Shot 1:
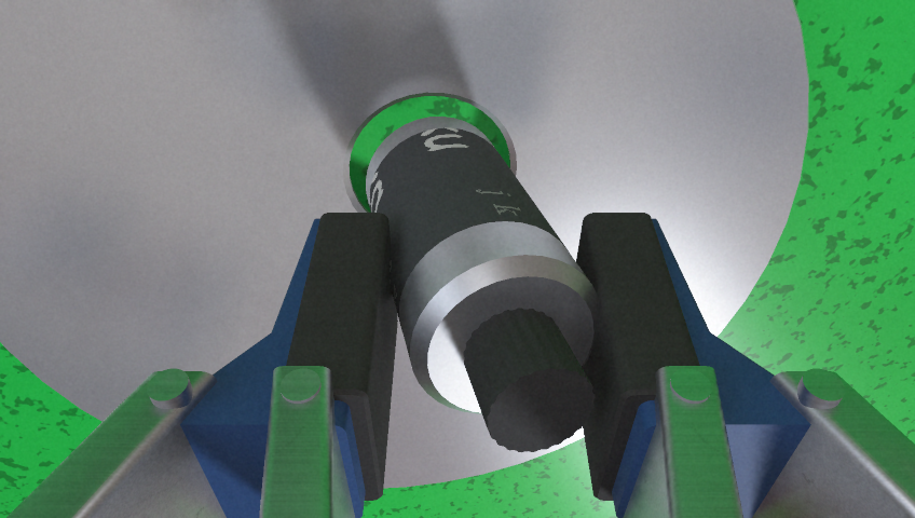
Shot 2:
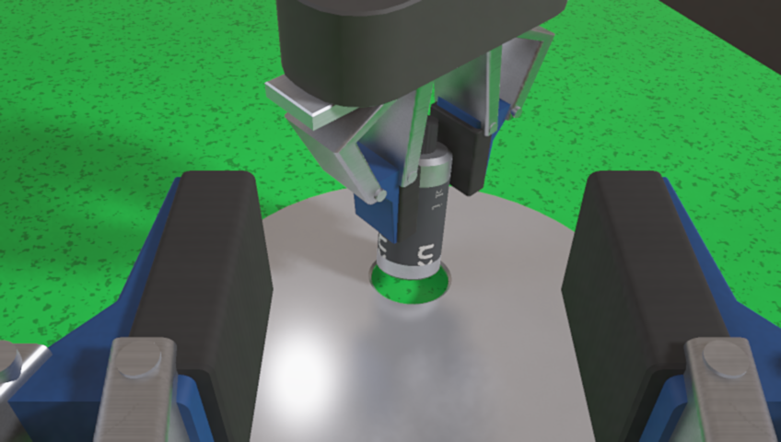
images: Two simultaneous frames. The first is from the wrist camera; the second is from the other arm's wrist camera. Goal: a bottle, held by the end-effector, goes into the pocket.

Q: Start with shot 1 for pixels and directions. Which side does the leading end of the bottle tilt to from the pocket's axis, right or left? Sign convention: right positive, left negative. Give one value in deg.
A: -8
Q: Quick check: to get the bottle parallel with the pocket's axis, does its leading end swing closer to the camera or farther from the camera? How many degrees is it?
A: 5° closer
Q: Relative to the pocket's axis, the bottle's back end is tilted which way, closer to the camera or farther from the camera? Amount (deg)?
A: 5° closer
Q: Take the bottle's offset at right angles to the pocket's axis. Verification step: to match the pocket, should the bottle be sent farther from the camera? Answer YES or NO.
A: YES
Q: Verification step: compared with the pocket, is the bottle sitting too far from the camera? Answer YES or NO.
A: NO
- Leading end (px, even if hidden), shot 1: (432, 178)
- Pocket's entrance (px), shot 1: (431, 174)
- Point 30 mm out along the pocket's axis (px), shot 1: (444, 262)
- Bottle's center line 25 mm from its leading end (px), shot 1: (460, 239)
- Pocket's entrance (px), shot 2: (410, 276)
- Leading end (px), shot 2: (407, 266)
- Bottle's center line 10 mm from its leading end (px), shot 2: (409, 246)
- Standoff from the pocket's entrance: 5 mm
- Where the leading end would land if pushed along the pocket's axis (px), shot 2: (407, 274)
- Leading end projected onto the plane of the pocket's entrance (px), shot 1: (430, 166)
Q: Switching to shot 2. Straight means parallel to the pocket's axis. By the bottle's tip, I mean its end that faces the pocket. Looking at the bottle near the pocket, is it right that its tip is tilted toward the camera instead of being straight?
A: Yes
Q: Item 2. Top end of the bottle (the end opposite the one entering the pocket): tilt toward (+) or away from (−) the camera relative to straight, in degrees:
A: -9°
